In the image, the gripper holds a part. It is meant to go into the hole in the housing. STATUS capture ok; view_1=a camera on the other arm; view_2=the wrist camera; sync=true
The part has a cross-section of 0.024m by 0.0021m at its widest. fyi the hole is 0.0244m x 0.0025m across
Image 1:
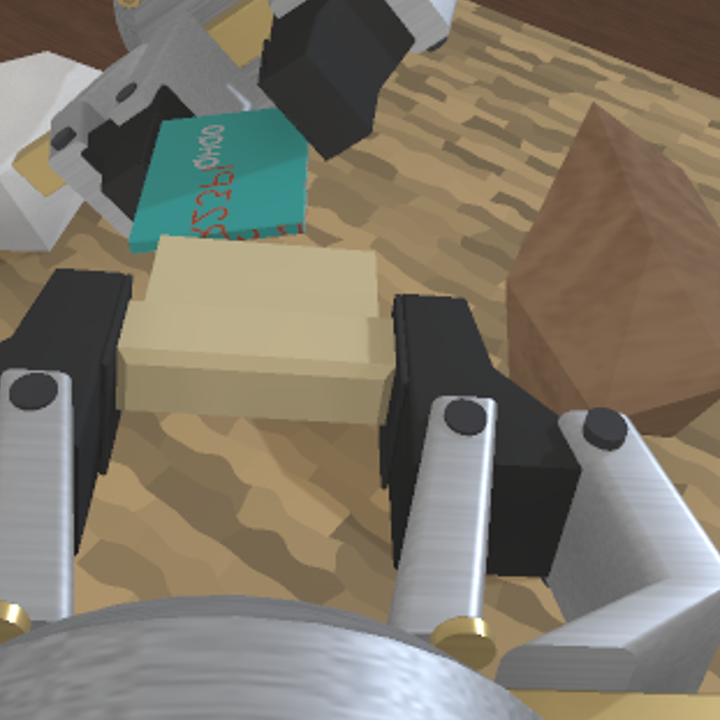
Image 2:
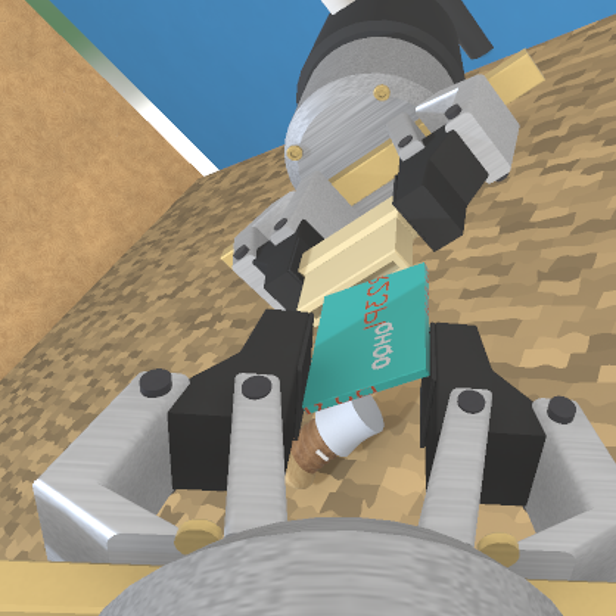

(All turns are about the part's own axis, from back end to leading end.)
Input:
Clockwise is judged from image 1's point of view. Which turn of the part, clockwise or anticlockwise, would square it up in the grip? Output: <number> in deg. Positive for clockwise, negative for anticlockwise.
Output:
-28.8
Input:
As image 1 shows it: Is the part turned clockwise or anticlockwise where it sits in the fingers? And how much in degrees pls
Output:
clockwise, 28.8 degrees
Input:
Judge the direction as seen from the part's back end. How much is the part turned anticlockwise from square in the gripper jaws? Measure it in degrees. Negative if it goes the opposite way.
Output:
+28.8
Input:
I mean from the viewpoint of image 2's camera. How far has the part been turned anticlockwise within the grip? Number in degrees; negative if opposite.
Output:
+28.8
